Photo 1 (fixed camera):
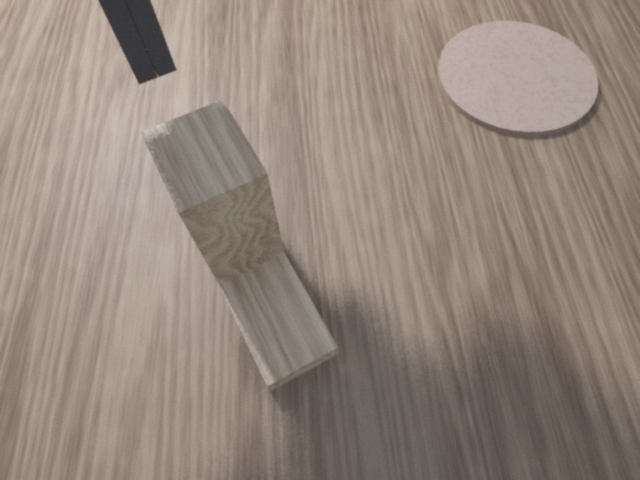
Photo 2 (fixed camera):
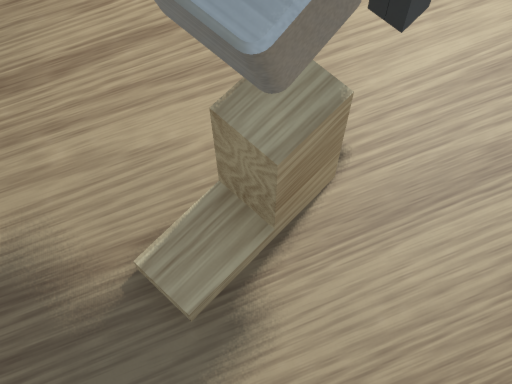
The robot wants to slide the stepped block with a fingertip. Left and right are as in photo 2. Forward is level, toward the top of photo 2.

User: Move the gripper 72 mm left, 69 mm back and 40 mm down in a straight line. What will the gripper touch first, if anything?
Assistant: The stepped block
